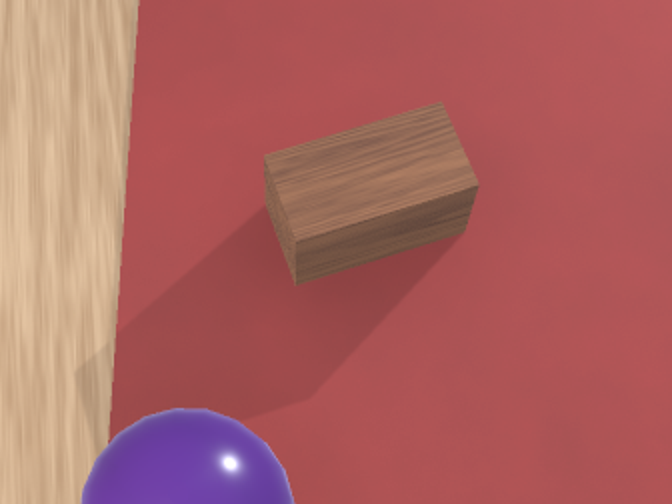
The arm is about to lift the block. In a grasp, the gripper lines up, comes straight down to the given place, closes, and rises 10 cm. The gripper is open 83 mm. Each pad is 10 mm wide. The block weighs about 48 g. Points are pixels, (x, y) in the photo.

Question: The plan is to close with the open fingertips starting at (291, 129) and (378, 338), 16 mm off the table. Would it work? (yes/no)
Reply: yes
